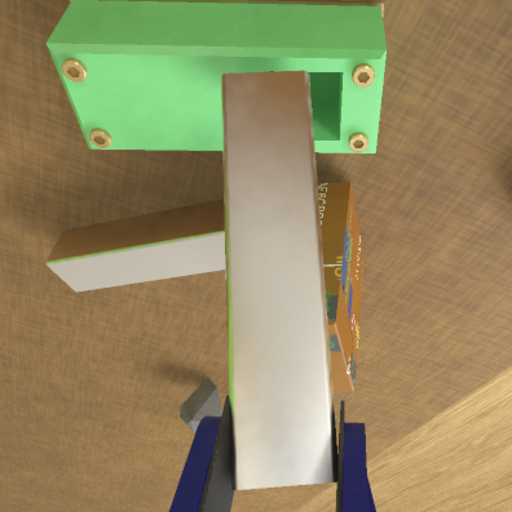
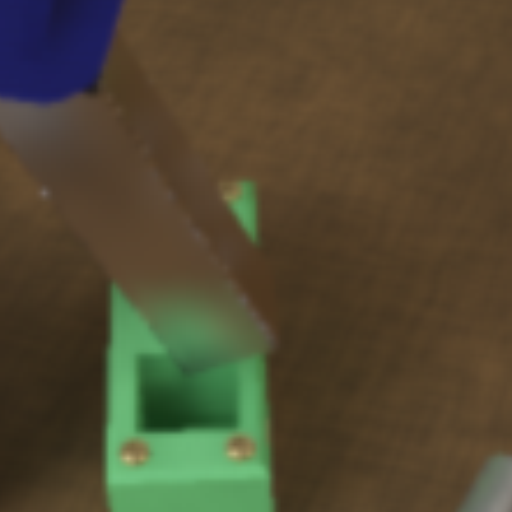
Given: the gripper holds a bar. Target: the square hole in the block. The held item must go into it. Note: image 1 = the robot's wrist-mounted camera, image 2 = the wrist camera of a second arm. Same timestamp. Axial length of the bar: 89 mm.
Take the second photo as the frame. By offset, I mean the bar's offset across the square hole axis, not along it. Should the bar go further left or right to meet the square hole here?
left

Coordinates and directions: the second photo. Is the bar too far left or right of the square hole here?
right

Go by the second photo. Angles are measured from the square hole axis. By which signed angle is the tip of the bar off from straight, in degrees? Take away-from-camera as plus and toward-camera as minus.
+4°

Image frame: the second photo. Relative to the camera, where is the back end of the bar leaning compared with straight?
Toward the camera

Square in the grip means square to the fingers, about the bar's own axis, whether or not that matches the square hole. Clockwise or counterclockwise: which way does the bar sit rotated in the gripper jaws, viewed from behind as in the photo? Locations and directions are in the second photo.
Clockwise

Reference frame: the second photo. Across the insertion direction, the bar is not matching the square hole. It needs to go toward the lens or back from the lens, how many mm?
Toward the lens, 8 mm.

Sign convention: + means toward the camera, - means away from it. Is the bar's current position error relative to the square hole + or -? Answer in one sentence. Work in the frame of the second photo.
The error is -.

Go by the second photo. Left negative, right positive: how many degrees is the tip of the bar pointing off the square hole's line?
22°
